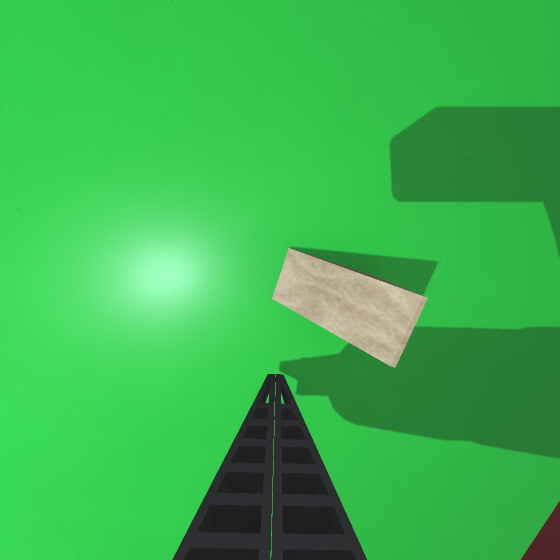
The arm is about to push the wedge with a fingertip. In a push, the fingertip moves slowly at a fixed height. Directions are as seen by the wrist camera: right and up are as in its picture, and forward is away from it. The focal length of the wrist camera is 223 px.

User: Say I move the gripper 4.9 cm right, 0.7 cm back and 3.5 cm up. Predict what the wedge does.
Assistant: It slides, and turns counterclockwise by about 20° (seen from above).
